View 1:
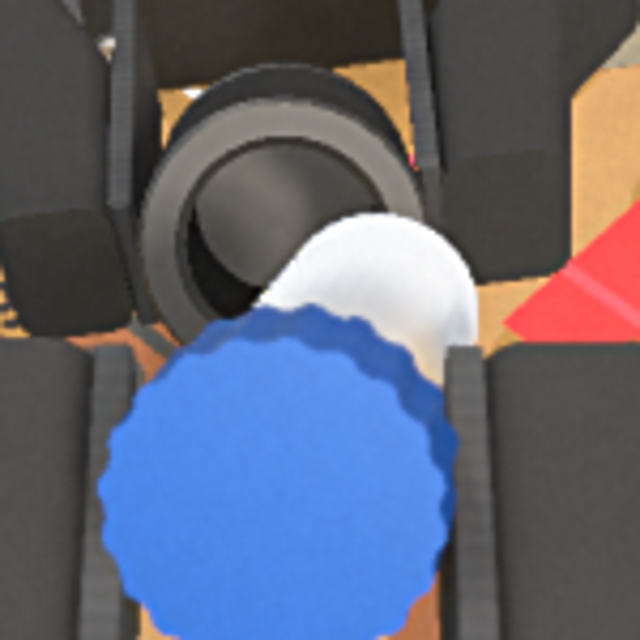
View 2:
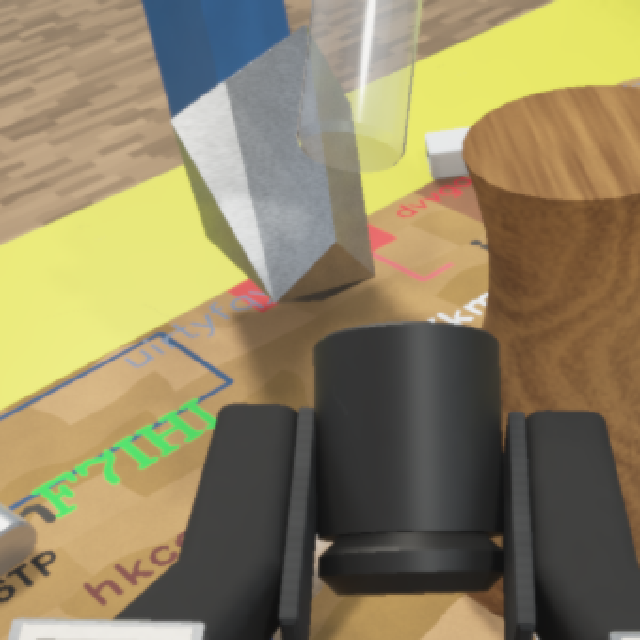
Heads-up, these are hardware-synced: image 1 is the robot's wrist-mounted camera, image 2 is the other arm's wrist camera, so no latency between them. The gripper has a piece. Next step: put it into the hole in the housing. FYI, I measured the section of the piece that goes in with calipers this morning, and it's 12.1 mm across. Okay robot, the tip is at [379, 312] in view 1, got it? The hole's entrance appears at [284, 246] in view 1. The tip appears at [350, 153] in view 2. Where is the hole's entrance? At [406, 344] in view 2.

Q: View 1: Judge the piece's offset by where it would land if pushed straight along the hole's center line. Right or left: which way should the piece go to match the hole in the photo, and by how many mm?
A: Left, 5.8 mm
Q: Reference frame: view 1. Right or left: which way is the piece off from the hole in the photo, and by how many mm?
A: Right, 5.8 mm
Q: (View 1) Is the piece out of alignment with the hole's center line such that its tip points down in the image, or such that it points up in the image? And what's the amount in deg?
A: 0°
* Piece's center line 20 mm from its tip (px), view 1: [340, 383]
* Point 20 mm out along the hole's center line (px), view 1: [284, 301]
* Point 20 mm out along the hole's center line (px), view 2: [401, 163]
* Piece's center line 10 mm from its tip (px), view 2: [360, 63]
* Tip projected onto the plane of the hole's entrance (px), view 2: [354, 348]
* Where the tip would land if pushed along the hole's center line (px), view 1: [368, 251]
